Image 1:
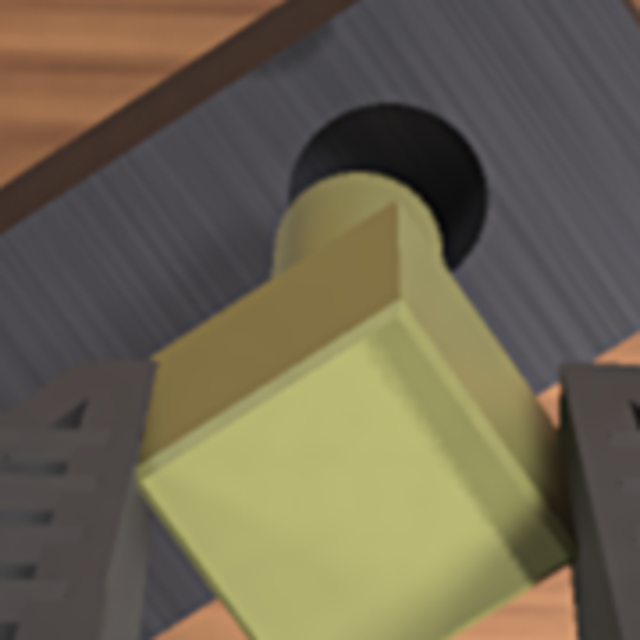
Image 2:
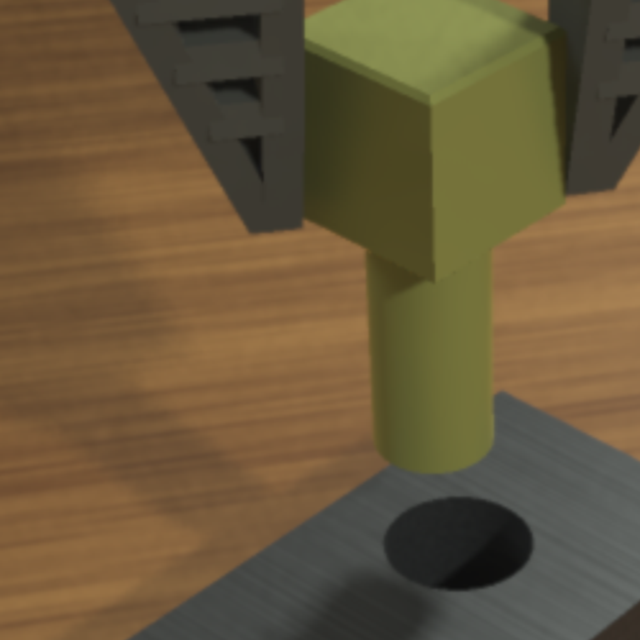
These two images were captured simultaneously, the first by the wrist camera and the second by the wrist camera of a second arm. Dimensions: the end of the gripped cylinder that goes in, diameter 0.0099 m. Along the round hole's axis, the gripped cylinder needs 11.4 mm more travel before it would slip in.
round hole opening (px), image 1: (388, 199)
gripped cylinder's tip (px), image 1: (357, 252)
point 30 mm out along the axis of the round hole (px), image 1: (393, 374)
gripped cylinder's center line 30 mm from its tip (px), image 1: (356, 456)
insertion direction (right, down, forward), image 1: [-0.01, -0.17, 0.99]
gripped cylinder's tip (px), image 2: (433, 437)
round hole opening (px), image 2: (458, 542)
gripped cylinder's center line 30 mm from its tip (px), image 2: (425, 115)
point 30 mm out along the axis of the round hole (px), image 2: (453, 244)
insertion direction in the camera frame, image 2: [-0.08, 0.76, 0.65]
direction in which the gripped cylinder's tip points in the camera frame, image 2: [-0.08, 0.76, 0.65]
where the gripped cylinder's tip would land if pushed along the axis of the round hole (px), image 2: (436, 544)
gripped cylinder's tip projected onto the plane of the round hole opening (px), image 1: (358, 194)
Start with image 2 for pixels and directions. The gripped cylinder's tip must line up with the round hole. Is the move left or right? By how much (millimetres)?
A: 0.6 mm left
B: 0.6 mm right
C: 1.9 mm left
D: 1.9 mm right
D
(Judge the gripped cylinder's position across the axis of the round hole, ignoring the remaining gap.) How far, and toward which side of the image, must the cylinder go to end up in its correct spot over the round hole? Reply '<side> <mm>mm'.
right 1.9mm
